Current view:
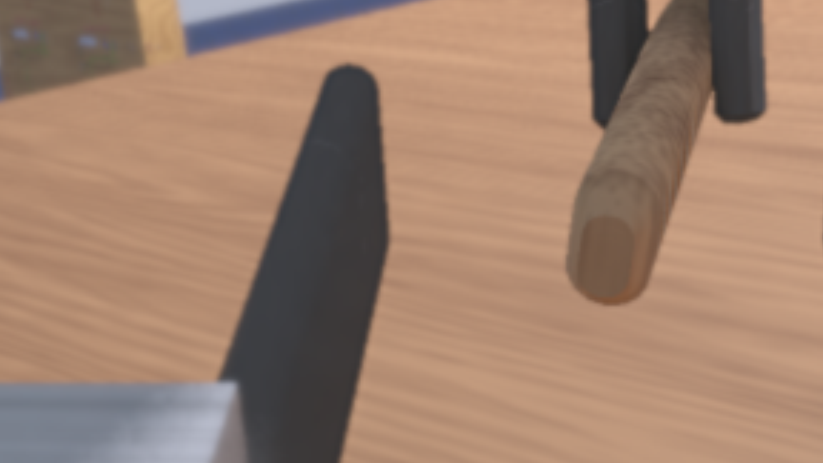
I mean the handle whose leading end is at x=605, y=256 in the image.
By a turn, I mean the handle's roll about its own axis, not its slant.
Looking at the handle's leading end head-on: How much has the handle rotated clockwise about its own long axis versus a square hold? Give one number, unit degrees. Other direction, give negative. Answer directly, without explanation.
15
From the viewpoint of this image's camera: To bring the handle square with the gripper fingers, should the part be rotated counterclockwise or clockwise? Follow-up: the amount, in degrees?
Counterclockwise, 15°
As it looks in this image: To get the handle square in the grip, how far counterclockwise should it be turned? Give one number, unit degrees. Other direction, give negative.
15
